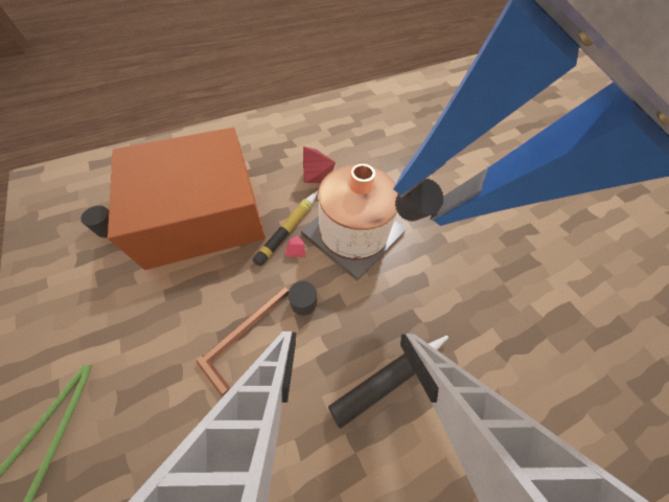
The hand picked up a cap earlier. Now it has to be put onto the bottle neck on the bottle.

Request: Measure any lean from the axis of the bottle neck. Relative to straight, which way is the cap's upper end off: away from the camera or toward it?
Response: Its upper end is off toward the camera.

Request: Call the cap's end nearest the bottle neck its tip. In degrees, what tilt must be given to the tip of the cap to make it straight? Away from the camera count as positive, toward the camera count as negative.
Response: -20.3°

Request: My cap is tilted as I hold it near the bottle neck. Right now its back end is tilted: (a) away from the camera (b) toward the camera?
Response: b

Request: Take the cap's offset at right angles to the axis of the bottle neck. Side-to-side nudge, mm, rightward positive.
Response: -36.3 mm

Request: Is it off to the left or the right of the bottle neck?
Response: right

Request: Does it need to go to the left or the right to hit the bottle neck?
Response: left

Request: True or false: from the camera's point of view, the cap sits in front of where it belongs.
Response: True

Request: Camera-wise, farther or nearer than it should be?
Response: Nearer

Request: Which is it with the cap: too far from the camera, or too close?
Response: Too close to the camera, 23.9 mm.

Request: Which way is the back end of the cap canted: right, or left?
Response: It's canted right.

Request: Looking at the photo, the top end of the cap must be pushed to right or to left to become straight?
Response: left
